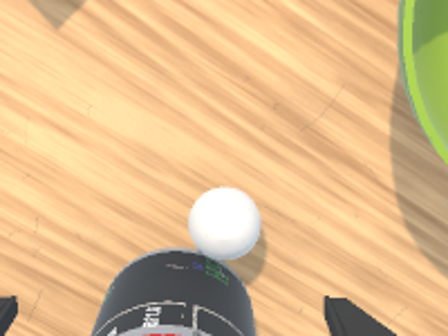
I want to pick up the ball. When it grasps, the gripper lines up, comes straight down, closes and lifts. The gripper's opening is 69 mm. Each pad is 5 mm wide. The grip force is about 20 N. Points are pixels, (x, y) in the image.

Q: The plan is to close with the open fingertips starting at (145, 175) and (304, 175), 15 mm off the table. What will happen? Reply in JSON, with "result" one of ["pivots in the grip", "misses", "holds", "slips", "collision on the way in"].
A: {"result": "misses"}
